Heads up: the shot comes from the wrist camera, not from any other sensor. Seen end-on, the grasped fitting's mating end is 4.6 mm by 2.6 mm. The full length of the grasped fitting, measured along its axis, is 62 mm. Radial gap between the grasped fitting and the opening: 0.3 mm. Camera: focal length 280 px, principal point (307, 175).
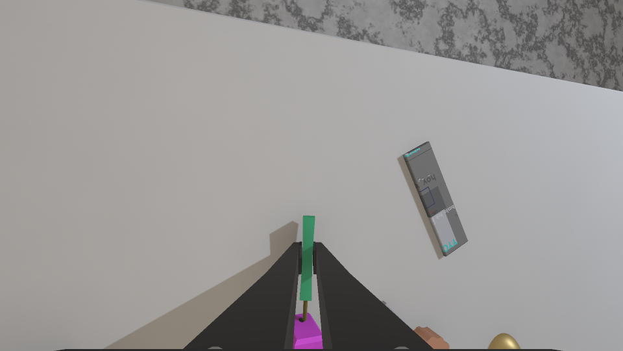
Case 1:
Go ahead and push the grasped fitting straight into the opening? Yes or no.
No. Tilt the grasped fitting's rear end 2 degrees left, pivoting on its tip. Roll it 17 degrees counterclockwise, as seen from its rear end. Move the grasped fitting 2.0 mm left and 0.6 mm to the near side. Then push it straight in.
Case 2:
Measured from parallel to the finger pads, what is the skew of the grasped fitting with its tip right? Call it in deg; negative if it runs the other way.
-2
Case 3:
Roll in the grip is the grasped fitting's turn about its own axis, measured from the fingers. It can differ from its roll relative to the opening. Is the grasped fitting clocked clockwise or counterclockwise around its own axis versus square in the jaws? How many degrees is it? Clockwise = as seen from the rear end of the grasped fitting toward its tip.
Hard to tell from this view: probably between 25 degrees clockwise and 34 degrees counterclockwise. I'd look again from closer, or from another side.
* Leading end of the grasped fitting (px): (304, 319)
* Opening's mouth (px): (301, 320)
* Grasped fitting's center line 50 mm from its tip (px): (308, 236)
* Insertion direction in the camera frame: [0.00, 1.00, 0.01]
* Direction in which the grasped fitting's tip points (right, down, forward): [-0.04, 1.00, -0.01]
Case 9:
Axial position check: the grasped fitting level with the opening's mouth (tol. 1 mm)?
Yes
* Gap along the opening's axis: 0.2 mm
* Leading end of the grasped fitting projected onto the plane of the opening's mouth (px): (304, 319)
